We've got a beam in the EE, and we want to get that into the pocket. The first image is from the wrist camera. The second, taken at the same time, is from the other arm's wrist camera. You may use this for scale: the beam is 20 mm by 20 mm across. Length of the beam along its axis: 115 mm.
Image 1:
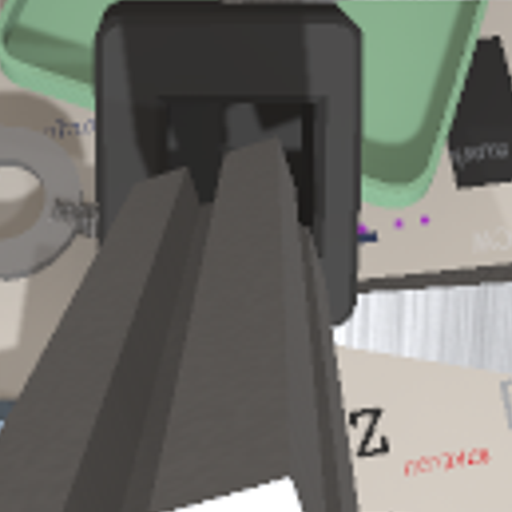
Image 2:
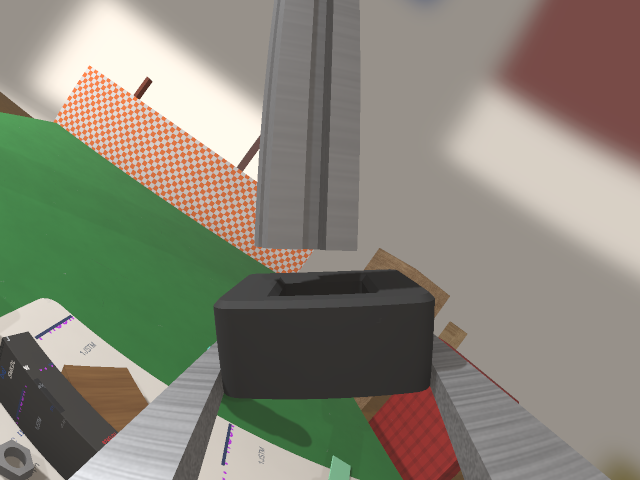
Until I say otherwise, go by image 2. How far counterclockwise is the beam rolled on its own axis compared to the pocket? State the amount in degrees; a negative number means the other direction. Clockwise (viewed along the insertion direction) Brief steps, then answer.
Across its leading end, its midline runs from (260, 247) to (340, 249)
Matched to the pocket, that would run from (260, 247) to (343, 250)
So it's rolled about 19° counterclockwise
So: 19

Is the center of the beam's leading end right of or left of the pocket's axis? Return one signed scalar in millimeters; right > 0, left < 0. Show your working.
Leading end at (301, 248), pocket at (323, 284)
Gap along the axis ≈ 8.4 mm
Pushed straight in, it lands at (302, 283)
Its miss has a component of 20.8 px left
Scale that way ≈ 4.19 px/mm
Offset = 20.8 / 4.19 = 5.0 mm
So: -5.0

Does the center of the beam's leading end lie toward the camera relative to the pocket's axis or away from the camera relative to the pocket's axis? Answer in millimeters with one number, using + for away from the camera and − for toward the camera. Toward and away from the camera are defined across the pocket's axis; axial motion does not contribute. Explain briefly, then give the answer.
Image 2: leading end at (301, 248), pocket at (323, 284)
Image 1: leading end at (229, 230), pocket at (241, 178)
Let g be the gap along the axis, d the offset away from image 2's camera, and s the offset to the right in image 2
s ≈ -5.0 mm
In image 2 it looks 8.6 mm out along the axis: 0.98 g + 0.19 d + 0.01 s = 8.6
In image 1 it looks -2.9 mm across the axis (right is positive): -0.99 d + 0.17 s = -2.9
Solving: g = 8.4 mm, d = 2.1 mm
So: 2.1

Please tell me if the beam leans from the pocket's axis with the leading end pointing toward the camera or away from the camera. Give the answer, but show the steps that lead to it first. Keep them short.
Leading end at (301, 248)
50 mm back along its center line: (310, 59)
If it were straight, that would be at (296, 53)
The difference has a component of 5.7 px away from the camera
At about 1.67 px/mm, that's 5.7 / 1.67 = 3.4 mm
Its tail end leans asin(3.4 / 50) = 4° that way, so its leading end points toward the camera
So: Toward

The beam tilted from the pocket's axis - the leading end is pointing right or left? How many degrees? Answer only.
Left, 4°

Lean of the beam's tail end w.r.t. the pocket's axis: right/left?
Right
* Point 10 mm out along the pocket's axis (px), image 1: (245, 196)
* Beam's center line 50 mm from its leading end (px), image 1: (215, 339)
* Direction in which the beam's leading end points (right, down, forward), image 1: [0.11, -0.15, 0.98]
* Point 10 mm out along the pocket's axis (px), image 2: (322, 241)
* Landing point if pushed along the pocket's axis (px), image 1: (227, 213)

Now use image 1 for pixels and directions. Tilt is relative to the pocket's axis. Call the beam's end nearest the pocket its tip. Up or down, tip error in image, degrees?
Down 4°

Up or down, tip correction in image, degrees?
Up 4°
